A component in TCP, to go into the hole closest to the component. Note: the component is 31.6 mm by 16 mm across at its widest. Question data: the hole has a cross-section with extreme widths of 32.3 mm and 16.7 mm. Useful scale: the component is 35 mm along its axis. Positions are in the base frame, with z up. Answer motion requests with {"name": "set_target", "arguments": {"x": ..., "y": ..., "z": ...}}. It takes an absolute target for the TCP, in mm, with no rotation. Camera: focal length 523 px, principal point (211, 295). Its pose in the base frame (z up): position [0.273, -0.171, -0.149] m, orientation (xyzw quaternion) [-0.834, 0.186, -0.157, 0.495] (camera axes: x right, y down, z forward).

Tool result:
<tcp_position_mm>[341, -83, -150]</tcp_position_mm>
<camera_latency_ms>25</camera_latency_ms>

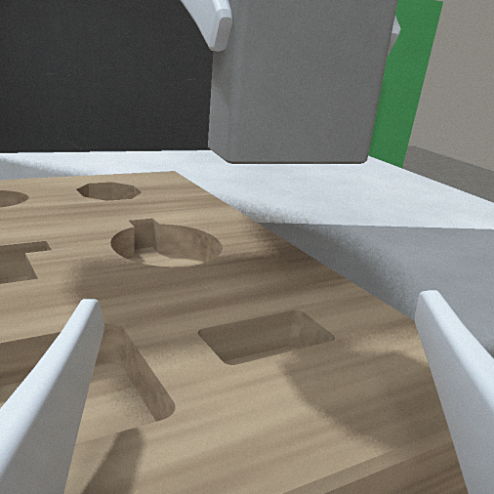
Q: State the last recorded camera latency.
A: 25 ms
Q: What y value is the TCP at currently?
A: -83
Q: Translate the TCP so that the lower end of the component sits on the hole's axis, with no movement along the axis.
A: {"name": "set_target", "arguments": {"x": 341, "y": -86, "z": -150}}
